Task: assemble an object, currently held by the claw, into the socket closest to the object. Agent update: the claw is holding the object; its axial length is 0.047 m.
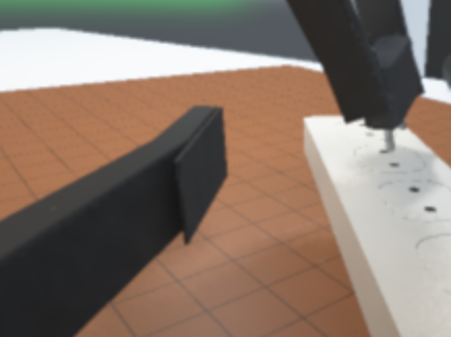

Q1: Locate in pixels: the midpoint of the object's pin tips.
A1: (397, 139)
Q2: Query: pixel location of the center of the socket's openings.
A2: (388, 157)
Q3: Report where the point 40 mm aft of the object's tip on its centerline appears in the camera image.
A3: (386, 65)
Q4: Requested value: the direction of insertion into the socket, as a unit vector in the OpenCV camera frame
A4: [-0.04, 0.97, 0.25]
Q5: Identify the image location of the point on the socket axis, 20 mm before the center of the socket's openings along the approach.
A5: (391, 117)
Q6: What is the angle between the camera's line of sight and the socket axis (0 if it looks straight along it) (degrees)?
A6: 71°
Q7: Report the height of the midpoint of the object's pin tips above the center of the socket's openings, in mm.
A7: 7 mm
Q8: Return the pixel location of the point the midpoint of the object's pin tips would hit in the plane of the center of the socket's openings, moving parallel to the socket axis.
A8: (396, 151)
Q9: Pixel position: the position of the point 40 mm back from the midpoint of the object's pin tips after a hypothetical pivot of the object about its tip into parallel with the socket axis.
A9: (402, 58)
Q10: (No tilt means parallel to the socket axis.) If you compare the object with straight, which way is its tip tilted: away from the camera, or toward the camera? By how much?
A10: Away from the camera, 16 degrees
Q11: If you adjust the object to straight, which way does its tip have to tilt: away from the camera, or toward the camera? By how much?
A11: Toward the camera, 16 degrees
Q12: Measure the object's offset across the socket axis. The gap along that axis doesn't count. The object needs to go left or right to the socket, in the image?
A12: Left
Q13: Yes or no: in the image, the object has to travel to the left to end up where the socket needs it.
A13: Yes
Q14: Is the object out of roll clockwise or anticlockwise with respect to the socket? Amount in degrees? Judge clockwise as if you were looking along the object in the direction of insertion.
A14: Clockwise, 34°
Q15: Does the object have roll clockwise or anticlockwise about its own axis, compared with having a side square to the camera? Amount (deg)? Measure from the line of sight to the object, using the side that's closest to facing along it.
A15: Clockwise, 22°
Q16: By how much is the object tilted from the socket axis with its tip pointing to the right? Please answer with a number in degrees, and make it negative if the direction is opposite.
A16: 10
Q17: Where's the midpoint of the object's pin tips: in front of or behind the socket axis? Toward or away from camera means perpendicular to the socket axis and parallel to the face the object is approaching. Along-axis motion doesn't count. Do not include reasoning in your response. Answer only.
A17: Behind
